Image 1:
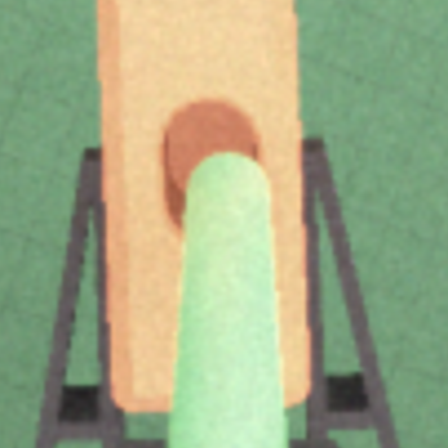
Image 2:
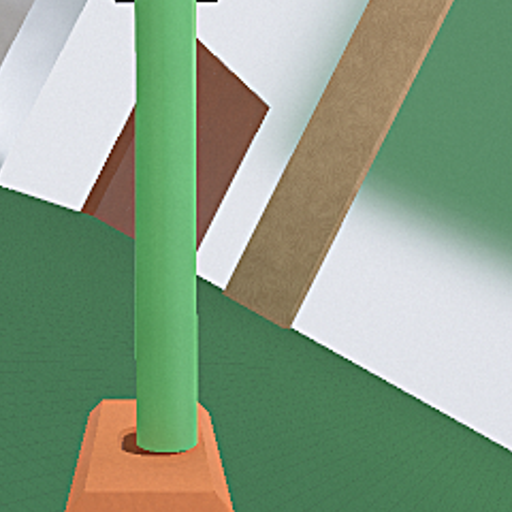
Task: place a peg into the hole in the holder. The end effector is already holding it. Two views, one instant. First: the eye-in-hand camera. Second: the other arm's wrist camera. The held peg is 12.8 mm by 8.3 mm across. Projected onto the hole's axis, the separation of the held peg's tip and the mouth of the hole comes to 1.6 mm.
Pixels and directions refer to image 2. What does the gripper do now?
Tilt the peg's tail end 3° further from the camera, pivoting on its tip. Roll it 3° anticlockwise, as seen from its tail end. Move the peg 2 mm to the left and 4 mm further from the camera. Then guide it straight in.
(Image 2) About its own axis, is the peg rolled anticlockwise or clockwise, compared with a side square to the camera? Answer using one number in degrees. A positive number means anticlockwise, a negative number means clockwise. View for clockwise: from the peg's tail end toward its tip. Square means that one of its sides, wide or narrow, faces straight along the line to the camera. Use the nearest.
-1
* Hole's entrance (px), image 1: [210, 172]
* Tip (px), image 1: [227, 217]
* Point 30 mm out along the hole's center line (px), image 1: [207, 257]
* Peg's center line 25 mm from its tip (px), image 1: [227, 309]
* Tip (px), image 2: [167, 436]
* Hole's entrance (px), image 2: [155, 439]
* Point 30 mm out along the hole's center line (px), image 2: [155, 228]
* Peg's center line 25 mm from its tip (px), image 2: [166, 255]
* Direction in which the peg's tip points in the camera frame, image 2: [0.00, 1.00, 0.00]
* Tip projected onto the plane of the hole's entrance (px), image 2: [167, 447]
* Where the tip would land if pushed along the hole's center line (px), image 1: [227, 213]
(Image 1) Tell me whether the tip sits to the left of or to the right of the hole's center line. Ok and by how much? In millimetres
2 mm right
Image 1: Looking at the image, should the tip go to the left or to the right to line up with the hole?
Left
